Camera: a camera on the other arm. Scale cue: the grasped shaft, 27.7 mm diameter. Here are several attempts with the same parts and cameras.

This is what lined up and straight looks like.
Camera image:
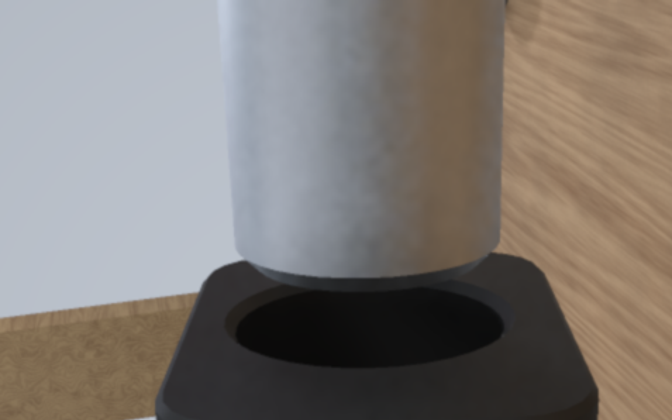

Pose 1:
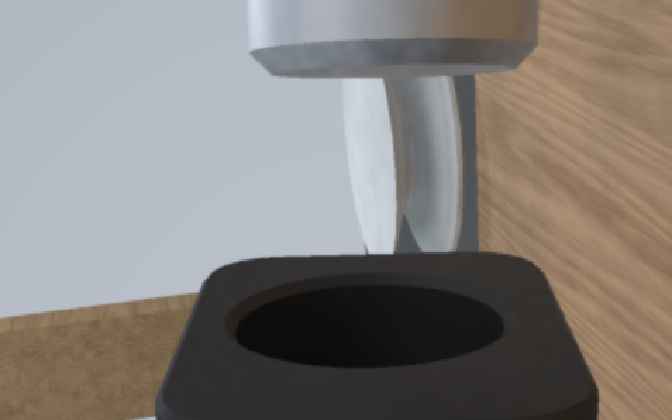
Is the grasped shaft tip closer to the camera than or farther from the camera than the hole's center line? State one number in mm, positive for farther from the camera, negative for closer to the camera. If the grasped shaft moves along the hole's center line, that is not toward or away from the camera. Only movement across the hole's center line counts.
-2.7
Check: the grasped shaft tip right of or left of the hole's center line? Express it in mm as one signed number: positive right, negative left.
2.9
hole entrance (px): [369, 315]
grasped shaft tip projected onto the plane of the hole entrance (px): [397, 323]

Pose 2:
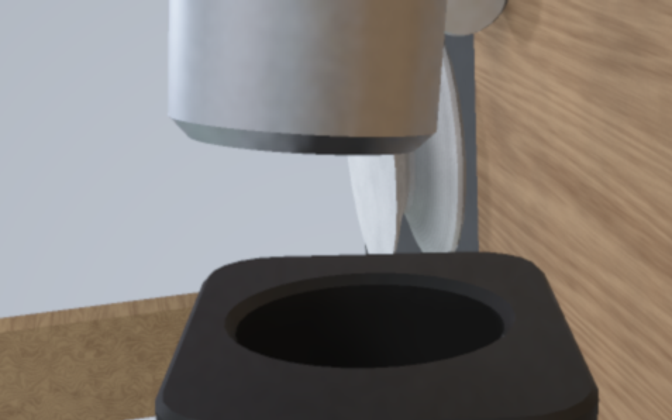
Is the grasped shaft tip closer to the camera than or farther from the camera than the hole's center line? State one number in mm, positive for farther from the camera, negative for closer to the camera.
3.6
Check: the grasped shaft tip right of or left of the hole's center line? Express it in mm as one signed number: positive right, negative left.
-6.4
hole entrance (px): [369, 315]
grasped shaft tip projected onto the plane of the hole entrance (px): [310, 306]

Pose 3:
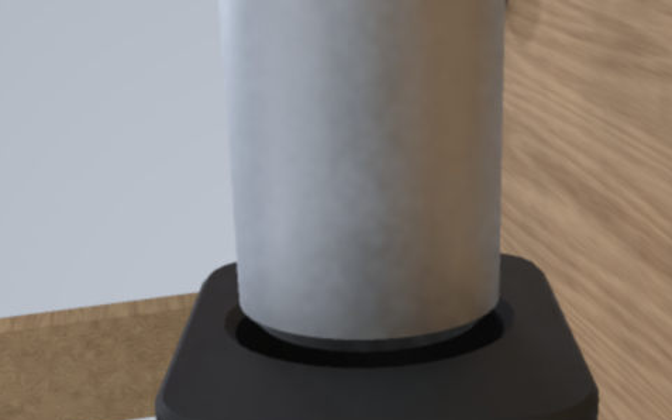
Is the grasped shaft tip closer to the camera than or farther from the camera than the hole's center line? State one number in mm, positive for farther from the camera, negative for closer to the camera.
0.4
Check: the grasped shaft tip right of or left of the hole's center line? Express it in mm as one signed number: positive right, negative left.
0.0
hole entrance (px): [369, 315]
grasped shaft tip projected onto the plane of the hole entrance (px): [369, 314]

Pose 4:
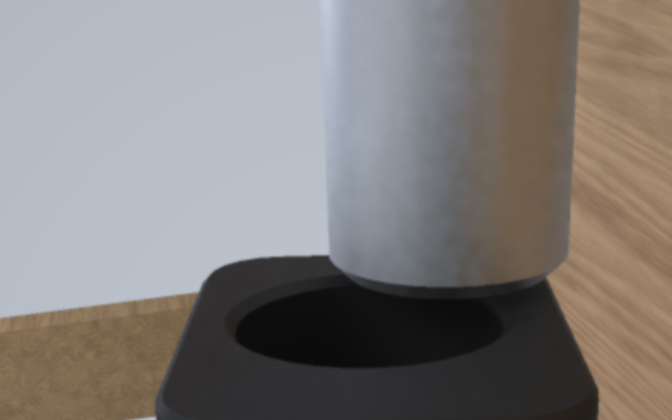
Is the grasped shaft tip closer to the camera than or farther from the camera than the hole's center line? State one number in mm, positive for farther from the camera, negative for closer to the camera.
13.3
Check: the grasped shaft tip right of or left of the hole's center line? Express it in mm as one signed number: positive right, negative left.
8.8
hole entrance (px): [369, 315]
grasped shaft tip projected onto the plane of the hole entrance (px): [447, 277]
